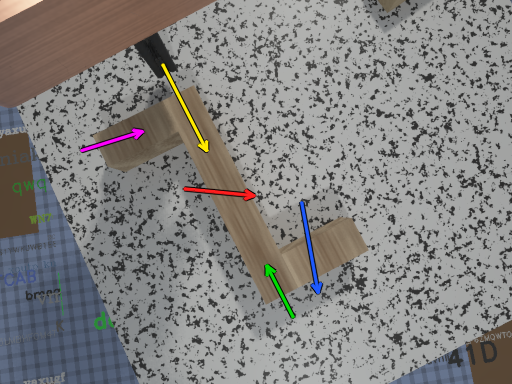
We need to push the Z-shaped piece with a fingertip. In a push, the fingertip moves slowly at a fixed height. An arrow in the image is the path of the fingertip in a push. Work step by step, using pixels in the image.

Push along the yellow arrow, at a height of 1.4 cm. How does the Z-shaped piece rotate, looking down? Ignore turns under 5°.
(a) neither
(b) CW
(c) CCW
Center of mass: [230, 193]
Path: [162, 64] to [206, 150]
Looking along the push, its line passes 0.1 cm right of the center of mass.
That leaves almost no lever to turn it.
Answer: a
